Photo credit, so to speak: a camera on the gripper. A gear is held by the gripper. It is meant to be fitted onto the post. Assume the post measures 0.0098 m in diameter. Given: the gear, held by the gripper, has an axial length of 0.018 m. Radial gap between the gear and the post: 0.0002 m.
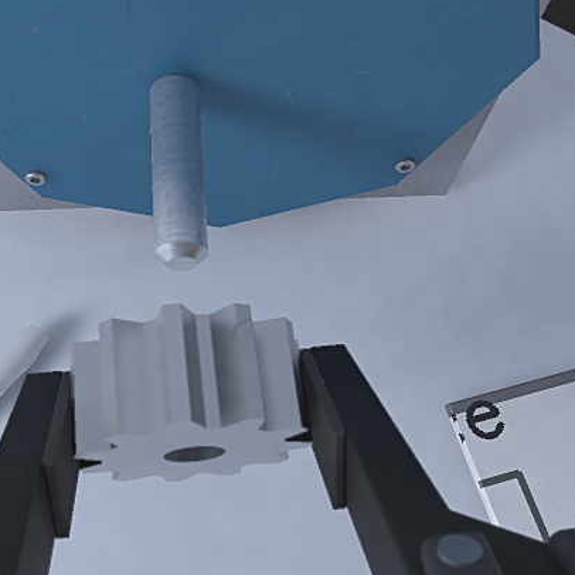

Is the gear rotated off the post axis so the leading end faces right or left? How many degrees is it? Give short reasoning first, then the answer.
Leading end at [184, 350]
10 mm back along its center line: [190, 406]
If it were straight, that would be at [187, 406]
The difference has a component of 3.0 px right
At about 6.03 px/mm, that's 3.0 / 6.03 = 0.5 mm
Its back end leans asin(0.5 / 10) = 3° that way, so its leading end points left
Answer: Left, 3 degrees
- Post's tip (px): [181, 264]
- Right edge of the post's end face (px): [197, 263]
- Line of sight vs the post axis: 63 degrees
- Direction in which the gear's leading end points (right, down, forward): [-0.10, -0.91, 0.40]
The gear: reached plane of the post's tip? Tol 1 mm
No
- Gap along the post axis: 16.6 mm
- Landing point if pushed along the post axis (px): [181, 264]
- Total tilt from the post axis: 3 degrees
